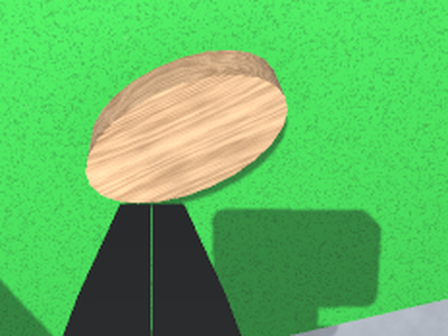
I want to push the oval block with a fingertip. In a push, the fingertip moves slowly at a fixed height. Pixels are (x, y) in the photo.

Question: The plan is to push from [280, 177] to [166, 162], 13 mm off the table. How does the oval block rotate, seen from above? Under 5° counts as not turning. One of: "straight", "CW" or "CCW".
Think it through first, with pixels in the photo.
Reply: In the photo, it goes mostly left.
The center of mass is at [183, 126].
The push's line passes below the center of mass.
Pushing left, below the center of mass, turns it clockwise.
Answer: CW
